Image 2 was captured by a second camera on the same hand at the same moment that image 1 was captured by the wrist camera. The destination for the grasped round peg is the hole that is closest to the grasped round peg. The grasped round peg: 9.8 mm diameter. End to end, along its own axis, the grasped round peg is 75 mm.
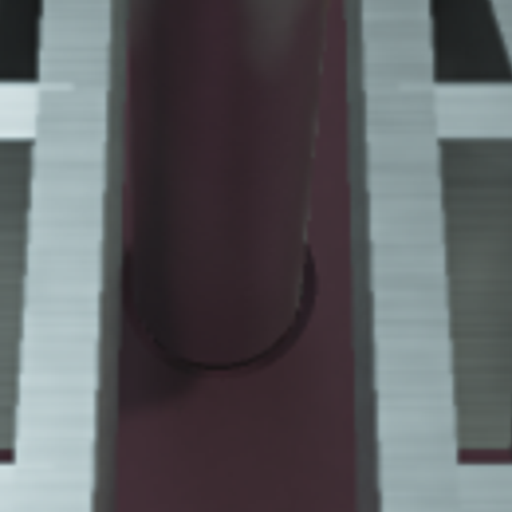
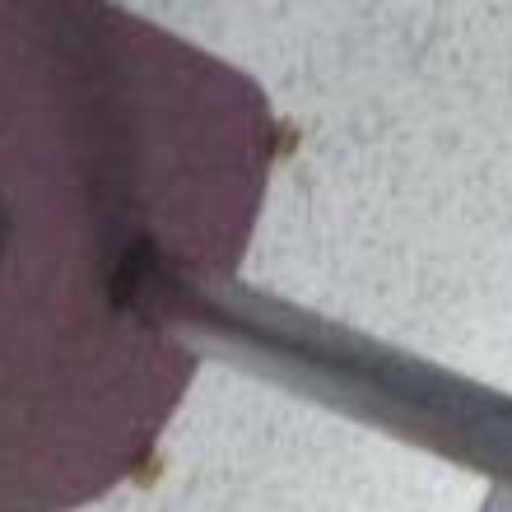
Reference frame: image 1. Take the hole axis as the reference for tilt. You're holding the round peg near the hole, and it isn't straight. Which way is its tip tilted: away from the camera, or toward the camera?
toward
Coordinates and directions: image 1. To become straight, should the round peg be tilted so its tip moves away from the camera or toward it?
It should be tilted so its tip moves away from the camera.
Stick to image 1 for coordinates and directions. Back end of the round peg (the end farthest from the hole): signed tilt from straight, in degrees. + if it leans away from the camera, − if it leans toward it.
2°
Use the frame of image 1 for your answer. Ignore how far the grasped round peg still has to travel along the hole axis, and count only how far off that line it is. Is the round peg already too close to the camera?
Yes
